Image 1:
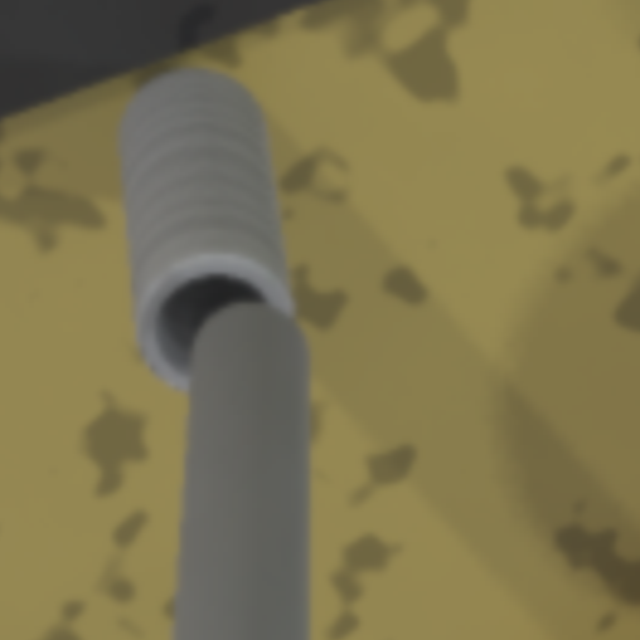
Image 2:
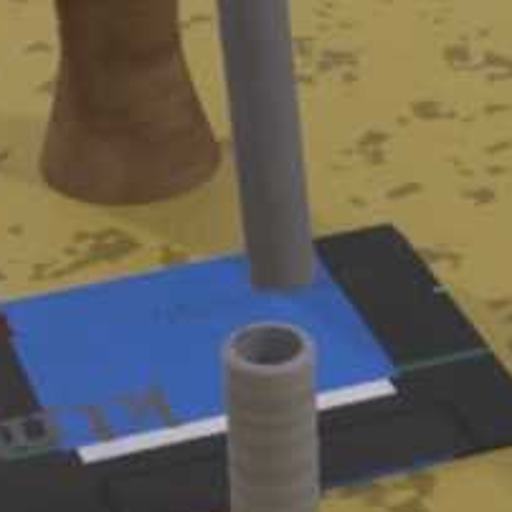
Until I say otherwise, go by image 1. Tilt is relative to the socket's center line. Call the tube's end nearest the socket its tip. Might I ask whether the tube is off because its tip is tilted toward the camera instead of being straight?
No
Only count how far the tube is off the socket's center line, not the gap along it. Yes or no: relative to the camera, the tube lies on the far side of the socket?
No
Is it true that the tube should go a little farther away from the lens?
Yes
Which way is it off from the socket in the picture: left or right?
Right
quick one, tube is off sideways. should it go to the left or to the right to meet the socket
to the left
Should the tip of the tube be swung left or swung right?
It should be swung left.
